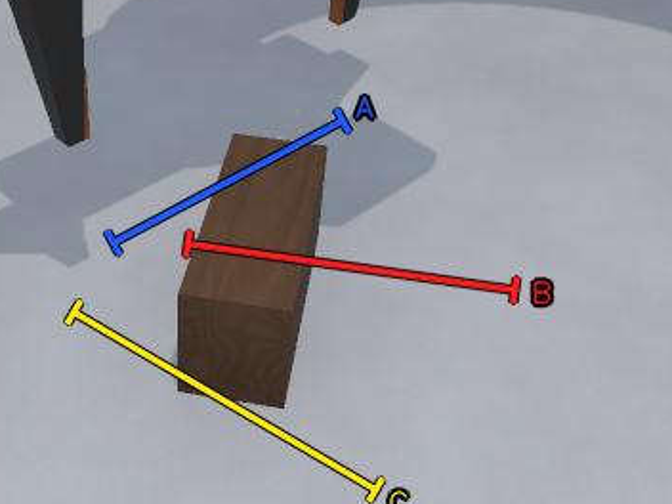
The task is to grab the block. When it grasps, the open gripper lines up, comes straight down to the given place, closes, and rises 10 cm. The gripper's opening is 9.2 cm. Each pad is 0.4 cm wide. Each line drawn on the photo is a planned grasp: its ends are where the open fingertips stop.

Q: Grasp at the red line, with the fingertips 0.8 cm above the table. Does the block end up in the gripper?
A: Yes.
